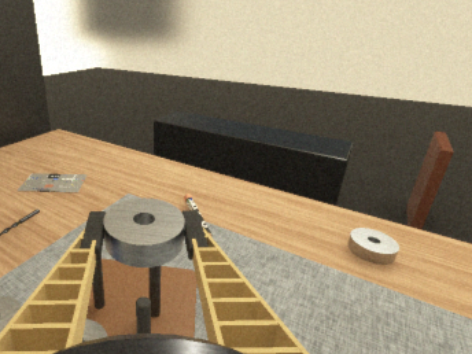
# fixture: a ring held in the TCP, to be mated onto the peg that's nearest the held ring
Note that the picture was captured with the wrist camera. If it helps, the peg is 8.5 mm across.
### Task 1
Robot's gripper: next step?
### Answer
It's lined up and straight, so push it straight on.
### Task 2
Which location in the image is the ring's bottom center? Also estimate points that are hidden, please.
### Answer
(144, 240)
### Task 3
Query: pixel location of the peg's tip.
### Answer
(143, 301)
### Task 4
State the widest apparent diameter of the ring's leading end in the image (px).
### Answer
78 px
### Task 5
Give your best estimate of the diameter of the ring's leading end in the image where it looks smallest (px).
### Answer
50 px
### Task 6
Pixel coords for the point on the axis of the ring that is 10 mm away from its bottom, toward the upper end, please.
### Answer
(144, 224)
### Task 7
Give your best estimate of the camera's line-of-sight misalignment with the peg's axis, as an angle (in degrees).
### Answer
42 degrees
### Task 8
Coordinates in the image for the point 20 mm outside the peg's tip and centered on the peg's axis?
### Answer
(142, 274)
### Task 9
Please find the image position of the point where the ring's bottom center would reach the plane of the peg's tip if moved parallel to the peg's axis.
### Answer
(144, 300)
